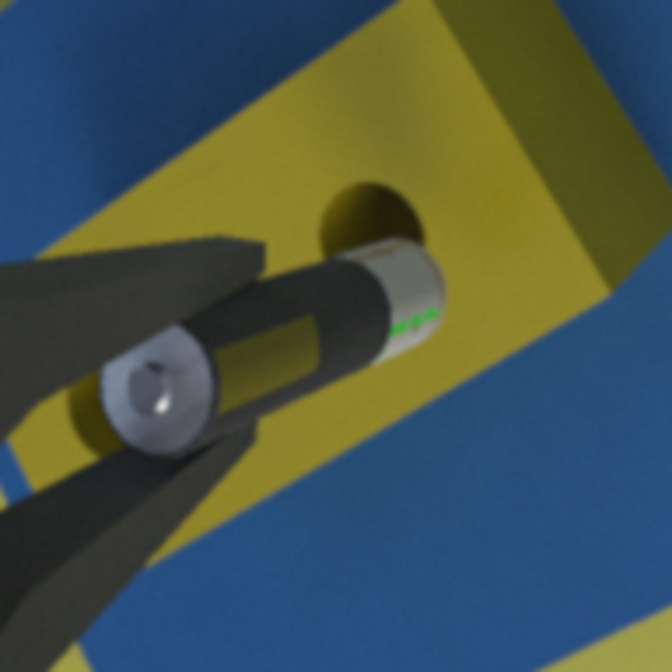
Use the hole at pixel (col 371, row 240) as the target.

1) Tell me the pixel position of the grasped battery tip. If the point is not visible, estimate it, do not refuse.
(400, 292)
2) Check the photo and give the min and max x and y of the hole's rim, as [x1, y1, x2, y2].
[319, 182, 425, 299]
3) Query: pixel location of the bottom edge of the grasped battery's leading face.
(398, 343)
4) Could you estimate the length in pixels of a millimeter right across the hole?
8.2
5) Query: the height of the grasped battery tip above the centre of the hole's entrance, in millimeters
11.1
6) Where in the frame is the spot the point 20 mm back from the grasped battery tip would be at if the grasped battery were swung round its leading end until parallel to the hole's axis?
(309, 356)
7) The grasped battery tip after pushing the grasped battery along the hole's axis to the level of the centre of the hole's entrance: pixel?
(442, 263)
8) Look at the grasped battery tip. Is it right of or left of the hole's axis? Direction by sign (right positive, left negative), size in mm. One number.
8.5
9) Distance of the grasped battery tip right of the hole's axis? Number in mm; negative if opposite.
8.5
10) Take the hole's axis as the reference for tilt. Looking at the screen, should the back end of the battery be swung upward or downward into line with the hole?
downward
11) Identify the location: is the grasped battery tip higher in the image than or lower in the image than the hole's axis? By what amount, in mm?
1.6 mm lower
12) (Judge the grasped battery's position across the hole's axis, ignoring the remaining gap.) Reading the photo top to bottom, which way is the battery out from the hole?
Toward the bottom
